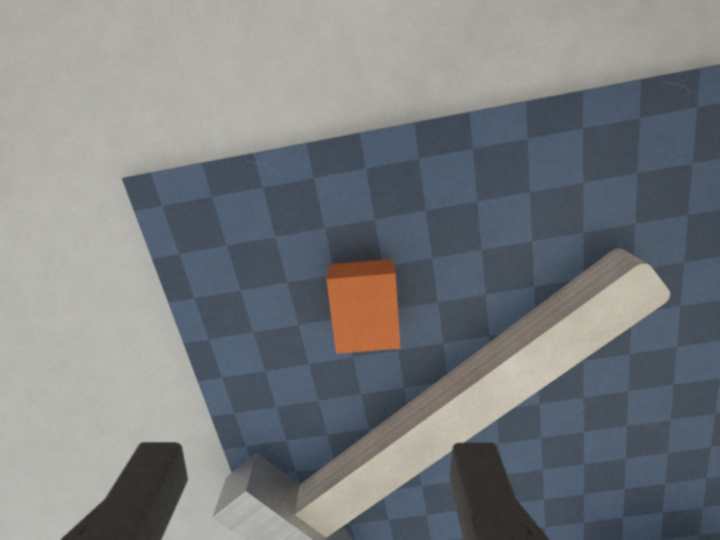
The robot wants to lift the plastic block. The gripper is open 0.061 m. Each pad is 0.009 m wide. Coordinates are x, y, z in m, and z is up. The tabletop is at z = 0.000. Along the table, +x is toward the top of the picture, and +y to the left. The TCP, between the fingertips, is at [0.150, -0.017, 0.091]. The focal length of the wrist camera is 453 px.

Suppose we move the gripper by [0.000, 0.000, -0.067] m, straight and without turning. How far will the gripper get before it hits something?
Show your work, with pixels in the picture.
Path of the gripper's tip: [318, 461] to [334, 323]
Height above the table: 0.091 m to 0.024 m
Nothing is in the way.
Answer: All the way

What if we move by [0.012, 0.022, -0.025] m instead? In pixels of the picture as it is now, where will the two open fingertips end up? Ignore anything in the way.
[133, 358] and [357, 358]

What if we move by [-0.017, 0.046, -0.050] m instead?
[111, 389] and [287, 389]
